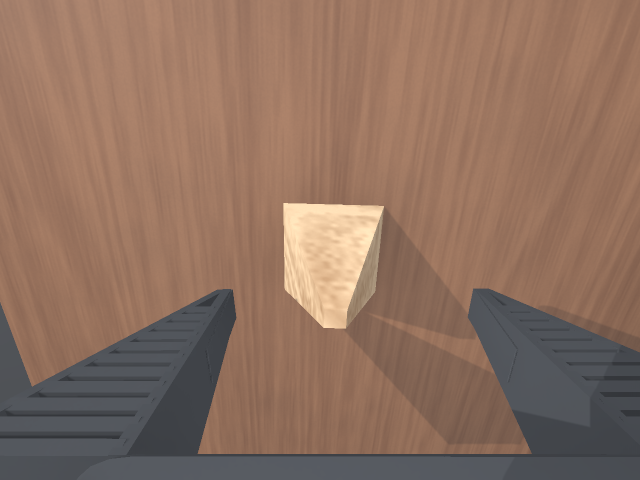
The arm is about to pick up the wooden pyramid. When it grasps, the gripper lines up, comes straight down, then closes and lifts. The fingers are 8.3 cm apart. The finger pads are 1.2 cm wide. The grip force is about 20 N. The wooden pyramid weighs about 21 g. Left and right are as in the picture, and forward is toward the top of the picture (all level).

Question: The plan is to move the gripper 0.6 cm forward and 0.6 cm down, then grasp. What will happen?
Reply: It's held firmly, and lifts cleanly.
